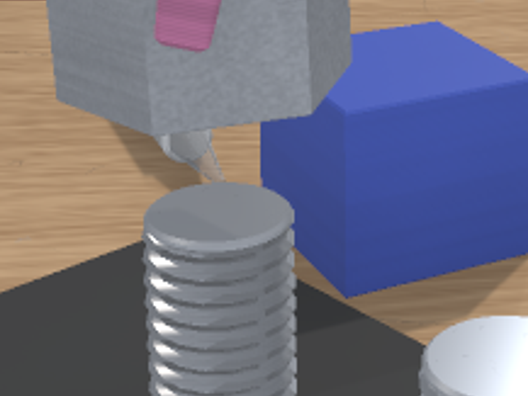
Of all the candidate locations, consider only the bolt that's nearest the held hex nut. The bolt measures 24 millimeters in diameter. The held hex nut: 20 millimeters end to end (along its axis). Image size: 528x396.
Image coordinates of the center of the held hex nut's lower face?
(208, 82)
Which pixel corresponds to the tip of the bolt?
(218, 210)
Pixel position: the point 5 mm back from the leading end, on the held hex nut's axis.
(206, 50)
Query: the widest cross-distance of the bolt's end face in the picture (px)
141
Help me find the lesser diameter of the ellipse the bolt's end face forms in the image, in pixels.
59
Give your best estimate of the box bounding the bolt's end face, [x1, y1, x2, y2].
[147, 182, 288, 241]
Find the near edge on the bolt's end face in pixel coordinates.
(219, 241)
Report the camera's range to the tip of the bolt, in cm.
23.7 cm
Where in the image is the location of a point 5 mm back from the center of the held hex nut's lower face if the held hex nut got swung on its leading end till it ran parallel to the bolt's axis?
(207, 50)
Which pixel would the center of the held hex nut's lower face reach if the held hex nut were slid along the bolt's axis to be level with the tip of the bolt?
(213, 218)
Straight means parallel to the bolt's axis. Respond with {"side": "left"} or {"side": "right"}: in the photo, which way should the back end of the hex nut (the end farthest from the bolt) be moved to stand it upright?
{"side": "right"}
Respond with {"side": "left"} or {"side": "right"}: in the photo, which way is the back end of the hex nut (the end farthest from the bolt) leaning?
{"side": "left"}
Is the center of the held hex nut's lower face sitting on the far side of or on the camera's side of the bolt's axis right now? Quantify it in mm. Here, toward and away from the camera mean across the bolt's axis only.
2.6 mm to the camera's side
